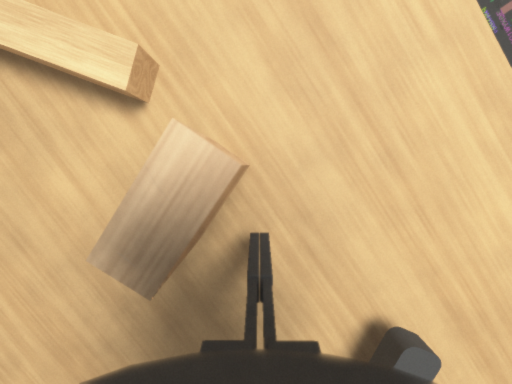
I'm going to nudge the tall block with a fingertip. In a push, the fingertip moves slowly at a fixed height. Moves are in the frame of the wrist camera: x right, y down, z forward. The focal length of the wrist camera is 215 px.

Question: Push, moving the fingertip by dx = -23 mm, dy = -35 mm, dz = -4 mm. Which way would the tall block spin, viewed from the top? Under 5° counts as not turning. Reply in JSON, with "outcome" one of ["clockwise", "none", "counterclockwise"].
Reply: {"outcome": "counterclockwise"}

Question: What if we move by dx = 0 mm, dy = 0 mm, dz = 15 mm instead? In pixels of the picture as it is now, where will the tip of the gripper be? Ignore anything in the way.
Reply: (259, 237)

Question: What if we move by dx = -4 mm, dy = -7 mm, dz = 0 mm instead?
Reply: (252, 231)

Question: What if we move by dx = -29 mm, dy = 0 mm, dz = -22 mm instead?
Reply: (197, 254)
